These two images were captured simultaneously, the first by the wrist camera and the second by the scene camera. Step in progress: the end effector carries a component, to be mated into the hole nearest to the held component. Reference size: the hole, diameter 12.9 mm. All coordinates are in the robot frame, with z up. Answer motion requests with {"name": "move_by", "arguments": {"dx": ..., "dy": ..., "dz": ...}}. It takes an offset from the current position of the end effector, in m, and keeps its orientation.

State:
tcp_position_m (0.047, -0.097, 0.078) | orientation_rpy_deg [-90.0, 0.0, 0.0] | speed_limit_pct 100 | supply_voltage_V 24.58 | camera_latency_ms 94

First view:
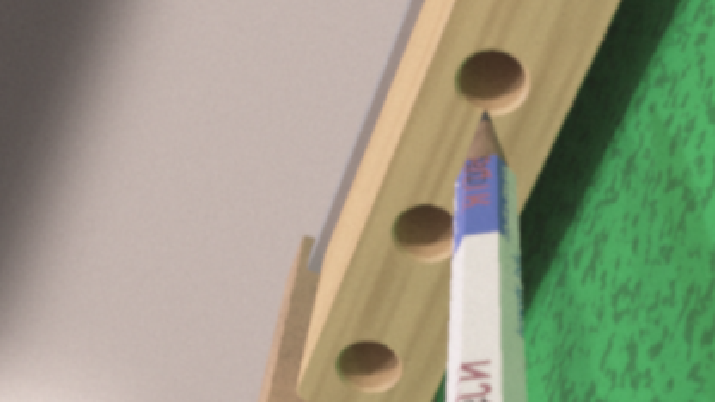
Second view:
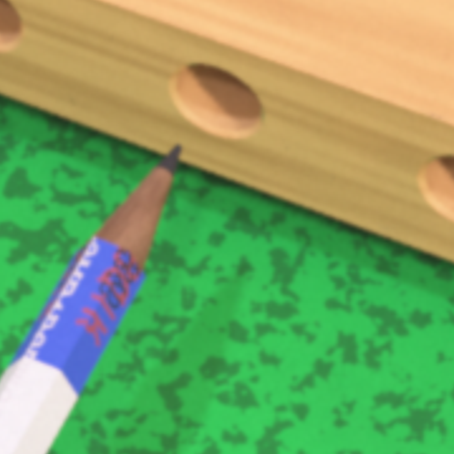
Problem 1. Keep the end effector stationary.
{"name": "move_by", "arguments": {"dx": 0.000, "dy": 0.000, "dz": 0.000}}
